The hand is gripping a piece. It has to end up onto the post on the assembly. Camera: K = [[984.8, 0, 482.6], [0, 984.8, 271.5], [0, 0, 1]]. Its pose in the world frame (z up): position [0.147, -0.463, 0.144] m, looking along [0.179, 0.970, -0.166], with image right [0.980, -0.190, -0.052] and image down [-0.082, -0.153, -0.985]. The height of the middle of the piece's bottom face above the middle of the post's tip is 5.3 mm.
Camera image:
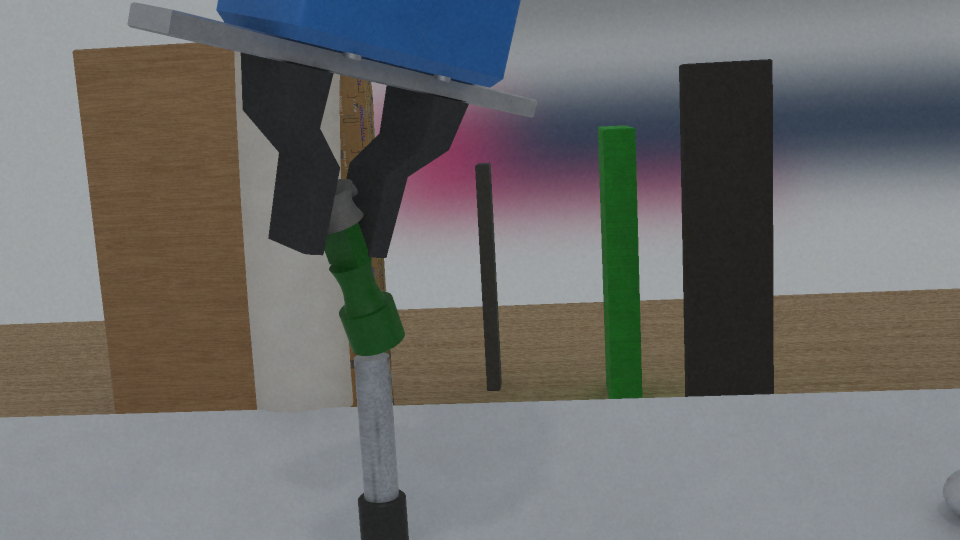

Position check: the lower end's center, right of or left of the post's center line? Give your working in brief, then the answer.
Lower end at [378, 341], post at [371, 356]
Gap along the axis ≈ 5.3 mm
Pushed straight on, it lands at [380, 358]
Its miss has a component of 8.4 px right
Scale that way ≈ 3.23 px/mm
Offset = 8.4 / 3.23 = 2.6 mm
=> right
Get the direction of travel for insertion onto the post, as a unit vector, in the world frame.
[0.00, 0.00, -1.00]
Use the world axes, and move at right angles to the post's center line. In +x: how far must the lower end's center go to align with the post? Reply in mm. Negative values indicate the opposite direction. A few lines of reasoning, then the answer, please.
Move right ≈ -2.6 mm, along [1.00, -0.07, 0.00]
Move away from the camera ≈ 2.8 mm, along [0.07, 1.00, 0.00]
x: -2.6 × 1.0 + 2.8 × 0.07 = -2.4 mm
=> -2.4
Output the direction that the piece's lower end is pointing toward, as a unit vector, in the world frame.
[0.26, 0.20, -0.95]
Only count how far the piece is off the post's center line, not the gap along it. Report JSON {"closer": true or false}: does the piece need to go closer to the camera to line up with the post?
{"closer": false}
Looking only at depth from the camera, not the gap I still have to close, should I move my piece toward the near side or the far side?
Toward the far side.
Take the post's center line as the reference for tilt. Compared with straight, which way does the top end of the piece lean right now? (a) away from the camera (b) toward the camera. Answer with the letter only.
b
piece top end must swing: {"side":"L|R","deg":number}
{"side":"R","deg":14}
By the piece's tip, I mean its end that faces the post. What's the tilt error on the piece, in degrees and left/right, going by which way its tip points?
14° right
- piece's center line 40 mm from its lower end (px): [337, 225]
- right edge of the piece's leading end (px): [405, 333]
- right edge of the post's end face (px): [389, 355]
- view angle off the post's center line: 76°
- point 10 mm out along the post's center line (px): [369, 325]
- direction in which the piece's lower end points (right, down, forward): [0.26, 0.88, 0.40]
